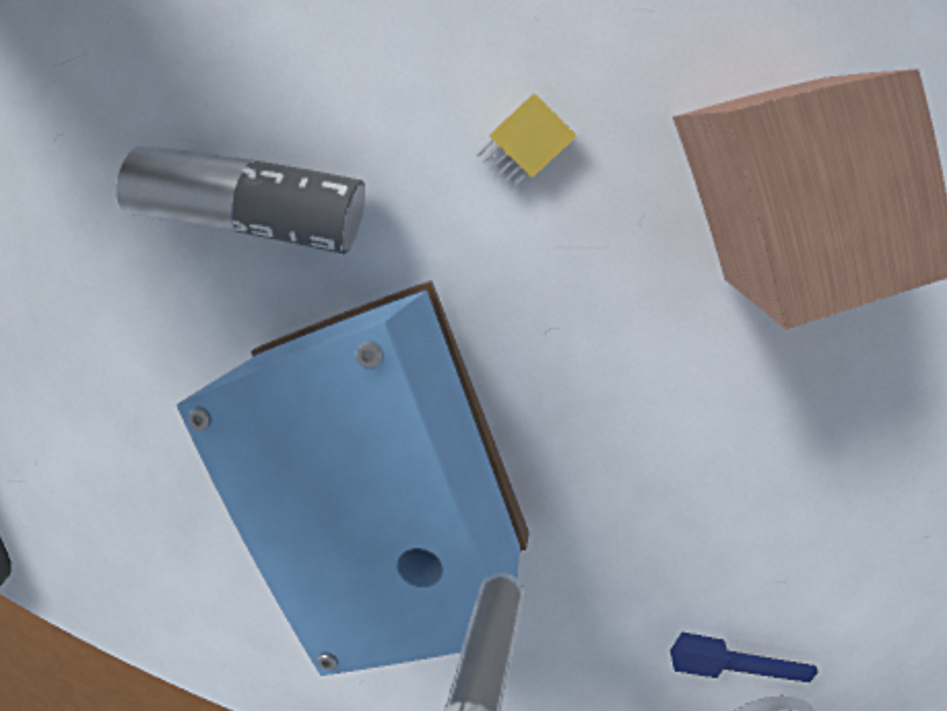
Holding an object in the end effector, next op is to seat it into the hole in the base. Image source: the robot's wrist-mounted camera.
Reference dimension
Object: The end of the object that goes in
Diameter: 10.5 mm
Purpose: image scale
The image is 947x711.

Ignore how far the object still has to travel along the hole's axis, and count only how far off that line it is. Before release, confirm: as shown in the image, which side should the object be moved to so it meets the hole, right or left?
Left
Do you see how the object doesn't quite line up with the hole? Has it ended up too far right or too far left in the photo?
It's ended up too far right.
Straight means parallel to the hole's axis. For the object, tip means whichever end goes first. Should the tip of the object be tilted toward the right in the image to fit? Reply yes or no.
no
